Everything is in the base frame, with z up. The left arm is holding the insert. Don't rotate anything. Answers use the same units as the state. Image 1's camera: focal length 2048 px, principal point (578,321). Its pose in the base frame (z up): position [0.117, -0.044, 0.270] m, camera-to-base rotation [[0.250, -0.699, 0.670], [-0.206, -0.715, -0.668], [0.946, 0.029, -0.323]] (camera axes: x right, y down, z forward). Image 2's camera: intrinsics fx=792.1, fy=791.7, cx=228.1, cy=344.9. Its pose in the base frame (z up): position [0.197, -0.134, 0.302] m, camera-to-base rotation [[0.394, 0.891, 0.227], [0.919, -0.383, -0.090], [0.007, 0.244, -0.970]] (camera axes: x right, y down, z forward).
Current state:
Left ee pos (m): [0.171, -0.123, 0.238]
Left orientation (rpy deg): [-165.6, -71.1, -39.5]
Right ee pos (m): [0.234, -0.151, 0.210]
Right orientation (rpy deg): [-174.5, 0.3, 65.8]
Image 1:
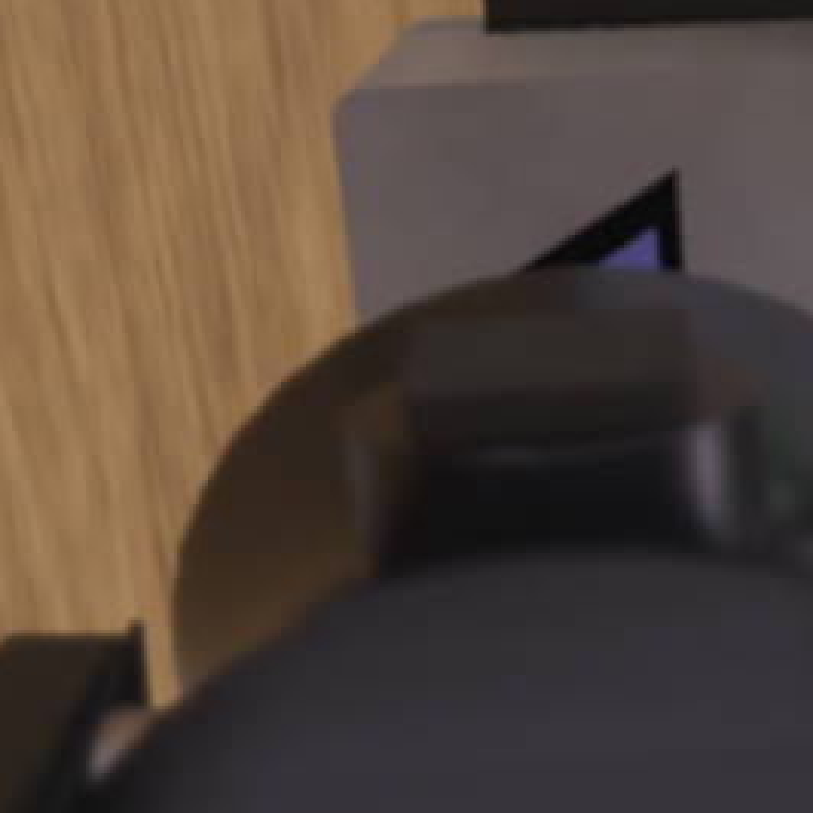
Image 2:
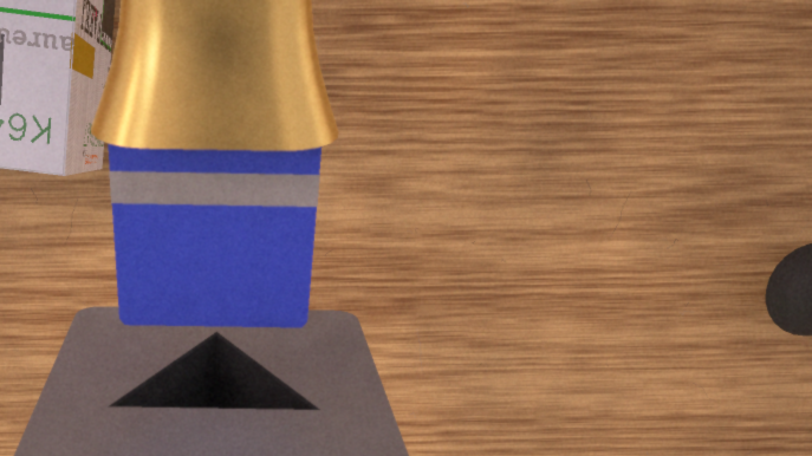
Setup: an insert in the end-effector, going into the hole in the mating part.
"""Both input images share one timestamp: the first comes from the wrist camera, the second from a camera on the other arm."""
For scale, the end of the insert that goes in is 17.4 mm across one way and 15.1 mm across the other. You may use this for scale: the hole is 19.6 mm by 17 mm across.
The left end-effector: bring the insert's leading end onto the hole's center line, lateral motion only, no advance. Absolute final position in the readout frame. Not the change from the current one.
[0.171, -0.123, 0.238]
